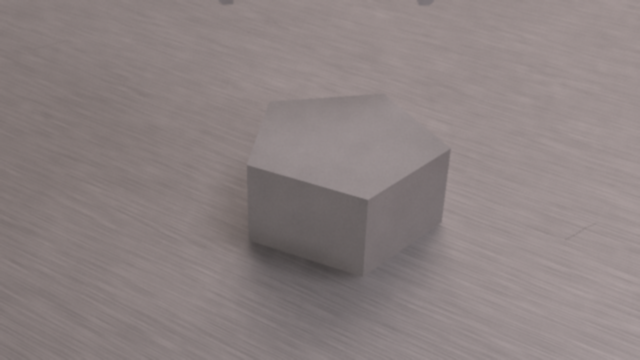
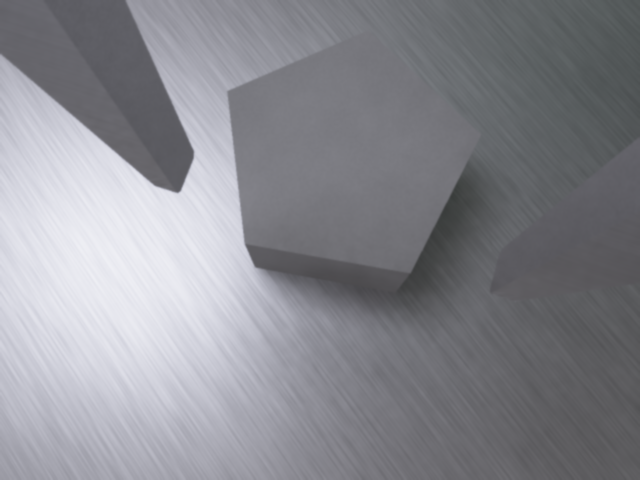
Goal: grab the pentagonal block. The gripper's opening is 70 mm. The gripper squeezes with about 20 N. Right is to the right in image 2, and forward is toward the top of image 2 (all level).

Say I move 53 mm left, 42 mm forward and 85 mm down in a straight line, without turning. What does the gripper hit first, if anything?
The pentagonal block
